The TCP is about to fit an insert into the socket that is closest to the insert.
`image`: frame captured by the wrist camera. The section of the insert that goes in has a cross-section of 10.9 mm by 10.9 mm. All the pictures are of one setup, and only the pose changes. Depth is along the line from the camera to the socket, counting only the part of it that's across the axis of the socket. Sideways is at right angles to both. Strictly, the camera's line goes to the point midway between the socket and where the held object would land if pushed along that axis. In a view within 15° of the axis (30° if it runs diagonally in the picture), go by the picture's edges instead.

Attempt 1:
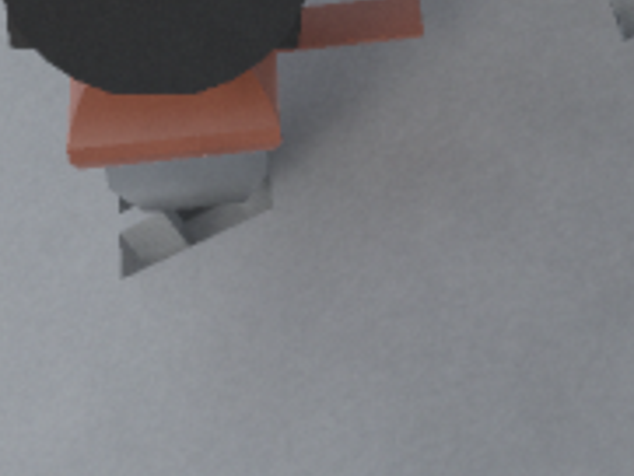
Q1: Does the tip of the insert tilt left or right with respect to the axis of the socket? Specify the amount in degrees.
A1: 22 degrees left
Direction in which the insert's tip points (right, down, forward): [0.13, 0.60, 0.79]

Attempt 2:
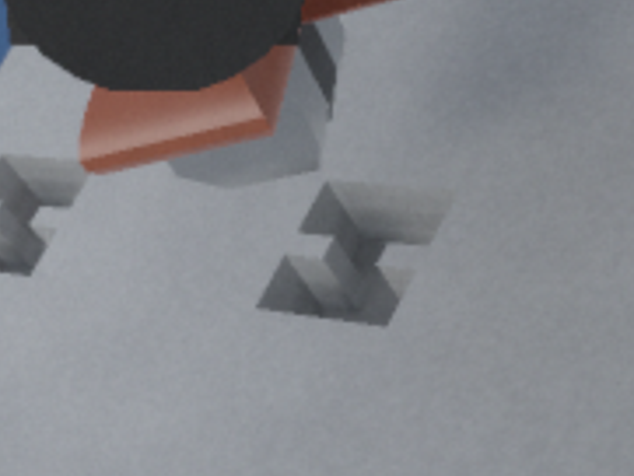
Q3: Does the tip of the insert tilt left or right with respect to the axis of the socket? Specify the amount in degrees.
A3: 3 degrees left
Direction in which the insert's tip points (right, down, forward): [0.46, 0.52, 0.72]

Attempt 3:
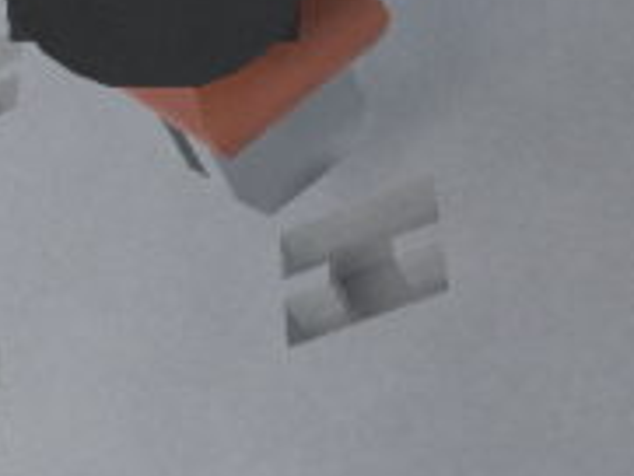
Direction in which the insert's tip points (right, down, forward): [0.46, 0.60, 0.66]

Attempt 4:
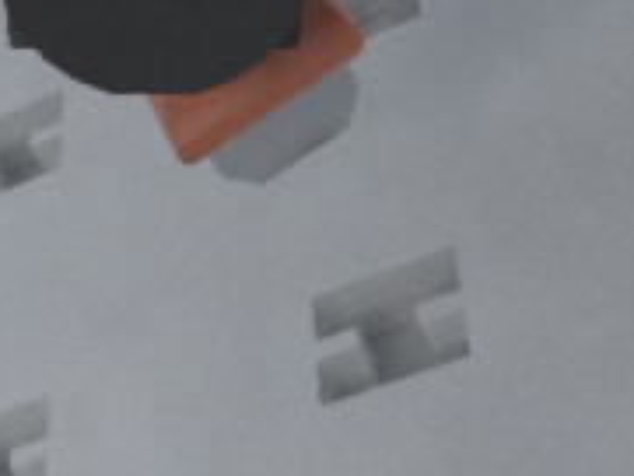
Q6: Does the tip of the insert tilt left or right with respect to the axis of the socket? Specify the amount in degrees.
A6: 2 degrees right
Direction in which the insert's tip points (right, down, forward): [0.48, 0.49, 0.72]

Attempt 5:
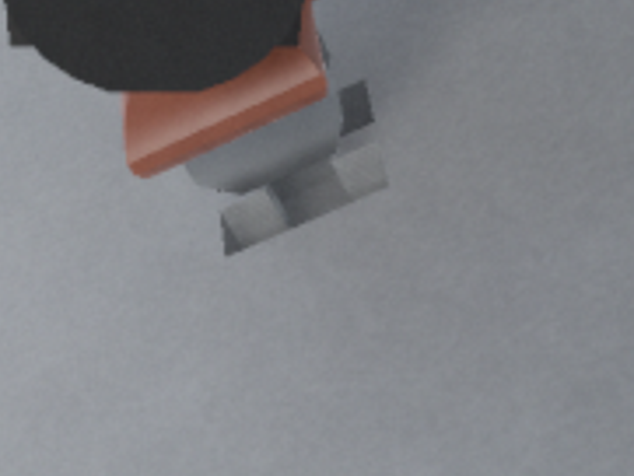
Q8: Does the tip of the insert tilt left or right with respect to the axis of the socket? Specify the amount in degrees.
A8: 0 degrees
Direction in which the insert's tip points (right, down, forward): [0.46, 0.52, 0.72]

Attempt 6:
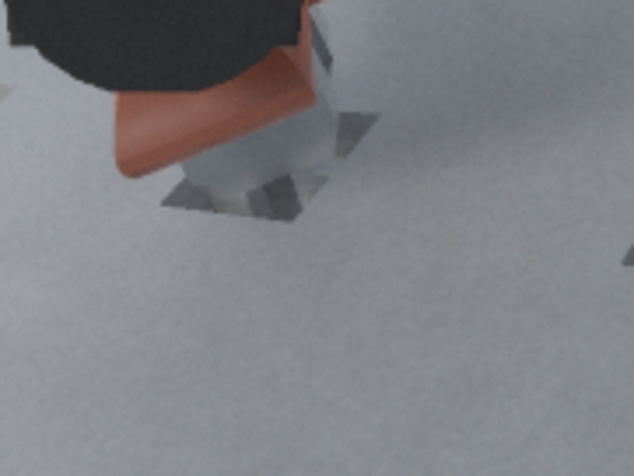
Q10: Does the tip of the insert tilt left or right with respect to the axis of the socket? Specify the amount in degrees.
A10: 8 degrees right
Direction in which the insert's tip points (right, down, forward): [0.46, 0.52, 0.72]

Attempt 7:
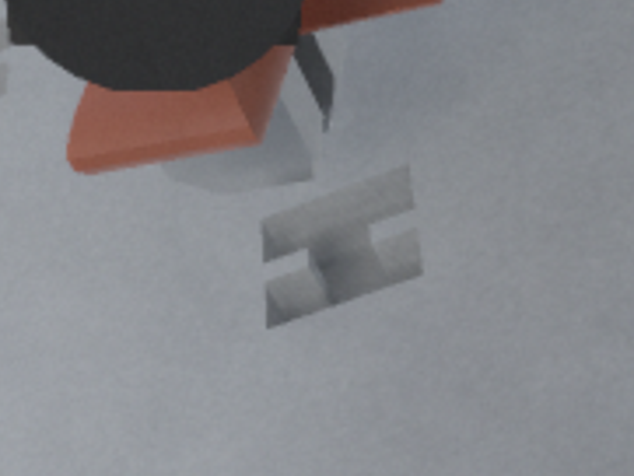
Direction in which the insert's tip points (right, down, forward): [0.44, 0.54, 0.72]

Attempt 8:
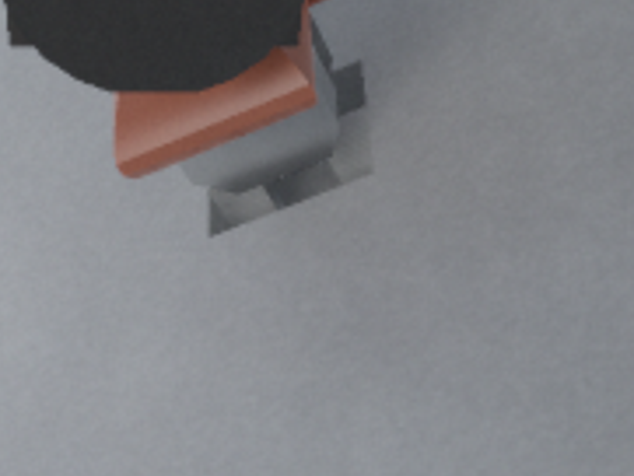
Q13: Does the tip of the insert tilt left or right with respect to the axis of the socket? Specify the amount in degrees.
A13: 0 degrees
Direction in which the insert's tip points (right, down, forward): [0.46, 0.52, 0.72]
